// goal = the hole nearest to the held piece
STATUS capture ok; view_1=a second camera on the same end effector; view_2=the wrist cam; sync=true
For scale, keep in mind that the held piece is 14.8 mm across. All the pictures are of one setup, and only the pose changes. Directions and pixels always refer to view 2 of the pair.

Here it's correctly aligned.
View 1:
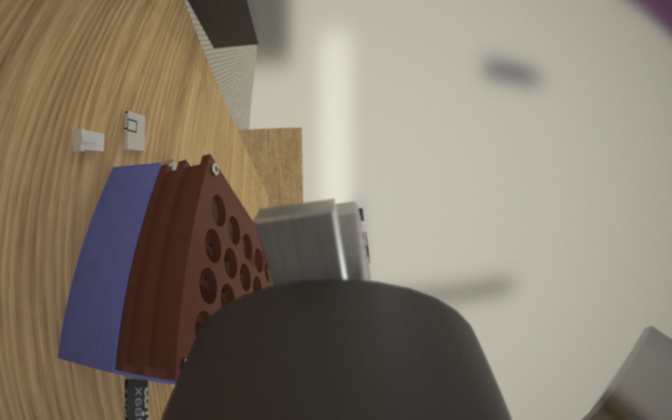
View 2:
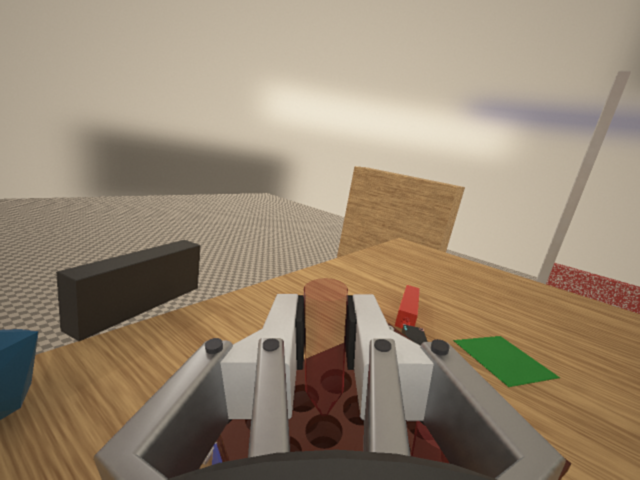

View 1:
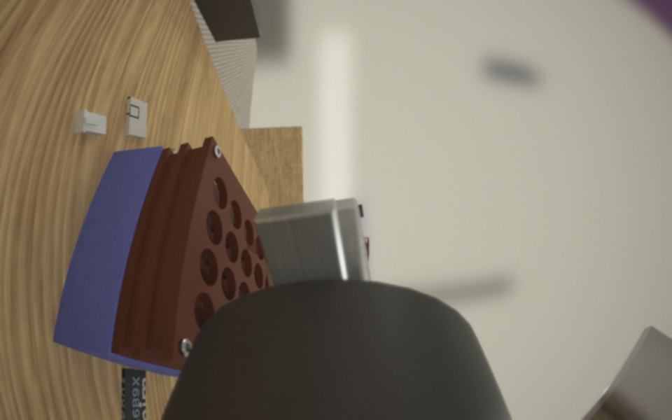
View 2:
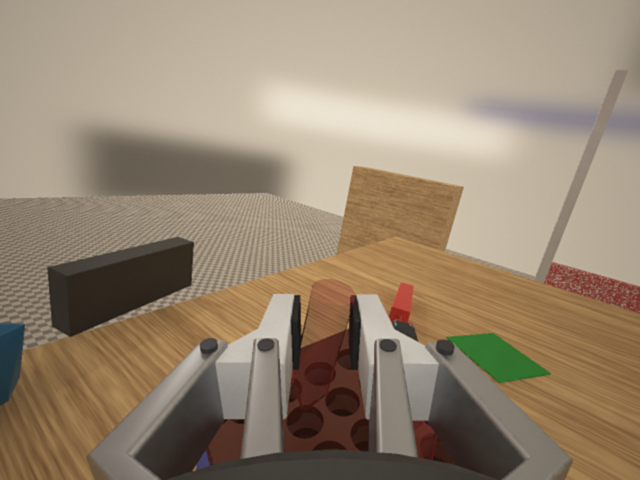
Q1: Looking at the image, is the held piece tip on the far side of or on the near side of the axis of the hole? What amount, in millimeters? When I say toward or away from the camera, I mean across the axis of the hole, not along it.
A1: Near side, 0.1 mm

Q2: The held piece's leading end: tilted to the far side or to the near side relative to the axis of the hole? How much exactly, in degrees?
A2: Far side, 3°

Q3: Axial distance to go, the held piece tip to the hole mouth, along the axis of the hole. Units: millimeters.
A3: 8.5 mm
